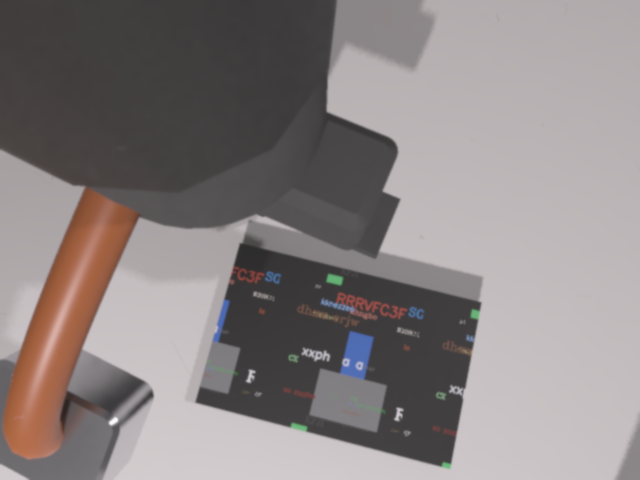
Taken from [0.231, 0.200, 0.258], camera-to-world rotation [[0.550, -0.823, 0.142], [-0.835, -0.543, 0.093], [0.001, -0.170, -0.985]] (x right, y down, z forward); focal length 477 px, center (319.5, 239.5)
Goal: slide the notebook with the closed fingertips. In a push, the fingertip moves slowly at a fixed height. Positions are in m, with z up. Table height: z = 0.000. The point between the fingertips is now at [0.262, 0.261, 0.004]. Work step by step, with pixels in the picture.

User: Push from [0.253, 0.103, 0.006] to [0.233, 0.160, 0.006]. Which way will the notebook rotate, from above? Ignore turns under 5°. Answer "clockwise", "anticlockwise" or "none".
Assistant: Center of mass: [340, 350]
Path: [503, 392] to [387, 363]
The line of the push goes through the center of mass.
That leaves almost no lever to turn it.
Answer: none
